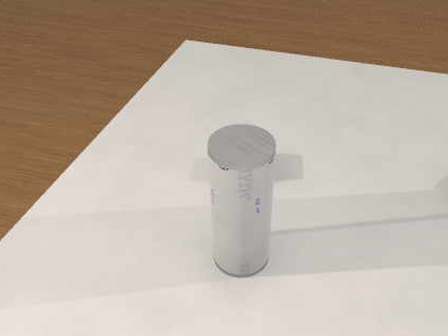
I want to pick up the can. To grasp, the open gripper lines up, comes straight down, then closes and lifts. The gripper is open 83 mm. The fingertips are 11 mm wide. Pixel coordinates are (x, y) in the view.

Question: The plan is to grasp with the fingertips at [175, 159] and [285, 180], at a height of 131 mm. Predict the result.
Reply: It slips out as the fingers close.
